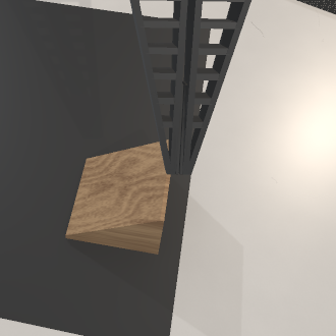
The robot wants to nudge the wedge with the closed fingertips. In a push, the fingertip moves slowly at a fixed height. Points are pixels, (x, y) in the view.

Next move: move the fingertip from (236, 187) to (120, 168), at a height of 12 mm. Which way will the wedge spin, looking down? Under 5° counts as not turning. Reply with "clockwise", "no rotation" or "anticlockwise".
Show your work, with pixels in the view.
In the view, it goes mostly left.
The center of mass is at (133, 195).
The push's line passes above the center of mass.
Pushing left, above the center of mass, turns it counterclockwise.
Answer: anticlockwise
